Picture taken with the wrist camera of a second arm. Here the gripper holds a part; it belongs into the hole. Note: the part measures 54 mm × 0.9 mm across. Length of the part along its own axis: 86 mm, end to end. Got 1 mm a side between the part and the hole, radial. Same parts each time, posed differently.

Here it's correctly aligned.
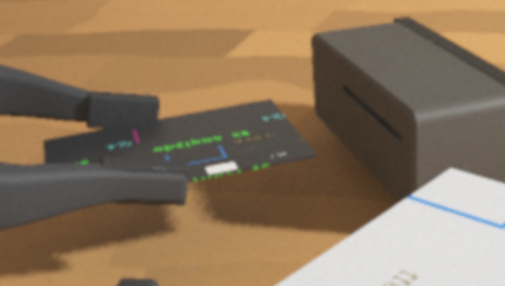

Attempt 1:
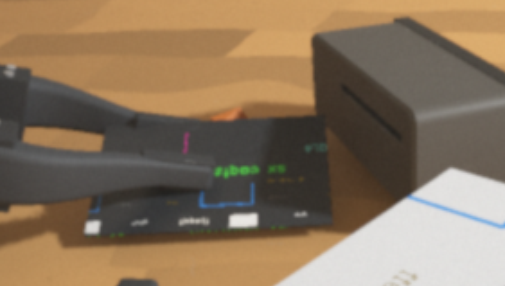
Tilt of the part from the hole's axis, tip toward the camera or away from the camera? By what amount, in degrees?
toward, 15°
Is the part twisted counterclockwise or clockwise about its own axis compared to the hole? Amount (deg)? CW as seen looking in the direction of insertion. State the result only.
clockwise, 21°
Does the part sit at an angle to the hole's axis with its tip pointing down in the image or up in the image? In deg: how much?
down, 8°
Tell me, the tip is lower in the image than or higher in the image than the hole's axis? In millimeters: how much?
lower, 17 mm
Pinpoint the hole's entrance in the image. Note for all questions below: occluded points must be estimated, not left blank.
(368, 111)
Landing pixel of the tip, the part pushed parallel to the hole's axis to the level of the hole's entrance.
(370, 158)

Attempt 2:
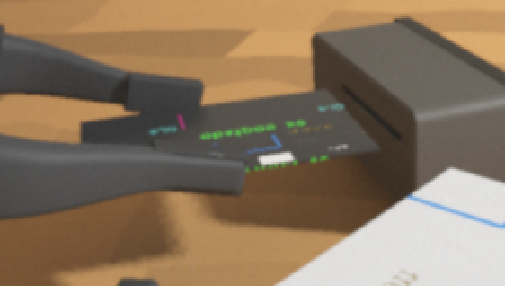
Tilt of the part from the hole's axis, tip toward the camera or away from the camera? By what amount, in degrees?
toward, 2°
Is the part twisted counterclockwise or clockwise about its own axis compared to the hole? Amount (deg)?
0°
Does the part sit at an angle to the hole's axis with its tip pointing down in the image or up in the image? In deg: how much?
down, 2°
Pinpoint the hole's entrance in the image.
(368, 111)
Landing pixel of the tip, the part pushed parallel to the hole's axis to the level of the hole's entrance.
(395, 109)

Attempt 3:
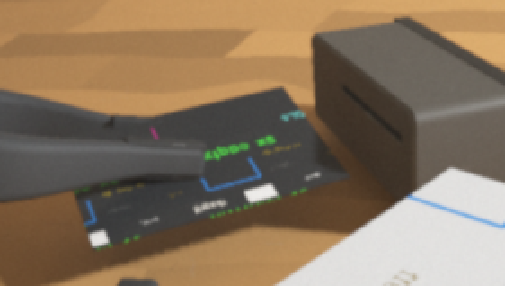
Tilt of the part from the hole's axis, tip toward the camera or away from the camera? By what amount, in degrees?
away, 7°
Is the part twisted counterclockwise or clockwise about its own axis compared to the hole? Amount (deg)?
clockwise, 17°
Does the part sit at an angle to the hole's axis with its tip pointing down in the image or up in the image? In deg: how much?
up, 3°
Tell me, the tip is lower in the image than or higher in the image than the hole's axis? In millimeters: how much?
lower, 3 mm
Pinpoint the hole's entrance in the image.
(368, 111)
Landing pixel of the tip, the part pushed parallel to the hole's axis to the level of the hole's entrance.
(368, 119)

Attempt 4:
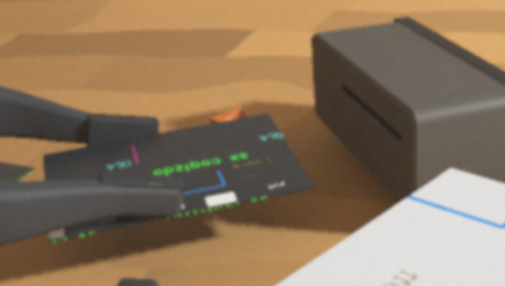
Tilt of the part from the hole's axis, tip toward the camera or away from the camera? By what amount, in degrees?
0°
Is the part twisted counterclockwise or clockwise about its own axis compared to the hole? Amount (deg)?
clockwise, 6°
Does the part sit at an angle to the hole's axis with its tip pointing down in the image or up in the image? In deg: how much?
0°
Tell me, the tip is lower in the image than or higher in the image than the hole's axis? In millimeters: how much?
lower, 7 mm
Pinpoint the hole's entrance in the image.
(368, 111)
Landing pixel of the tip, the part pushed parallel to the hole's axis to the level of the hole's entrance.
(369, 132)

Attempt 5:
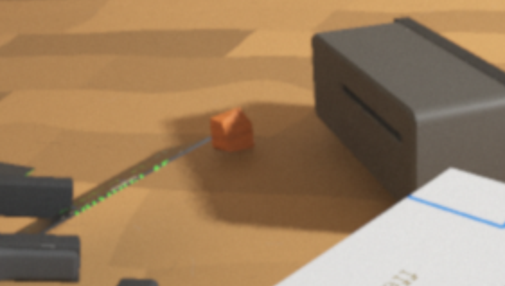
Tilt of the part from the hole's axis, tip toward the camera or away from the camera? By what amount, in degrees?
away, 14°
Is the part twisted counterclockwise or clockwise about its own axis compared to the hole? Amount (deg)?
counterclockwise, 23°
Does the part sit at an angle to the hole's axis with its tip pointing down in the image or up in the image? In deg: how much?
up, 17°
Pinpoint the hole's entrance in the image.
(368, 111)
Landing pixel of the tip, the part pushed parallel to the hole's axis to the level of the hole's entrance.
(366, 112)

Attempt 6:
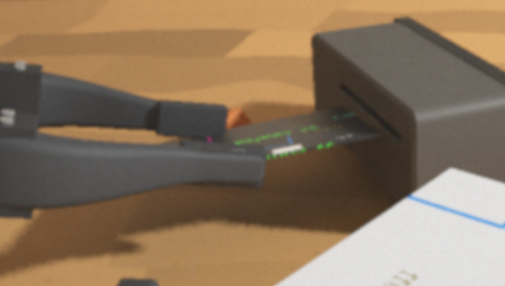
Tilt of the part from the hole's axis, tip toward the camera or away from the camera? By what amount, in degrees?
toward, 7°
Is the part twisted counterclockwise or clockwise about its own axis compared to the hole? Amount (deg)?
counterclockwise, 12°
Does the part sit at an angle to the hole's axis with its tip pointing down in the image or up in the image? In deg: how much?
up, 1°
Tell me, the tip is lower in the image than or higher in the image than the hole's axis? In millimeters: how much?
lower, 2 mm
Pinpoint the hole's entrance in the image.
(368, 111)
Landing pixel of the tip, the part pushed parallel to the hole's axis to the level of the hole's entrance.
(371, 117)

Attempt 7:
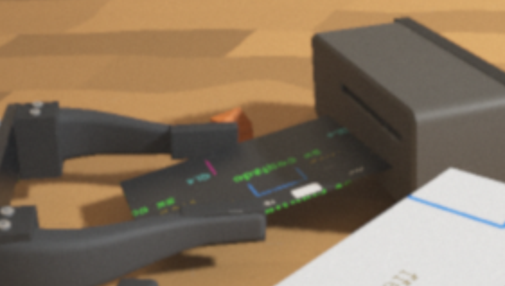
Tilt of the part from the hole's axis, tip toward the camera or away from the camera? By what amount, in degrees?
away, 1°
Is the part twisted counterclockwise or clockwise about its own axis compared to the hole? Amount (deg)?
0°
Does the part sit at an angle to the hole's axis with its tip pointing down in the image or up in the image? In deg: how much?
up, 7°
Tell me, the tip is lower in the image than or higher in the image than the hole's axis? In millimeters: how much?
lower, 9 mm
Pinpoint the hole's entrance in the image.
(368, 111)
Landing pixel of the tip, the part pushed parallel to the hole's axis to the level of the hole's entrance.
(364, 138)
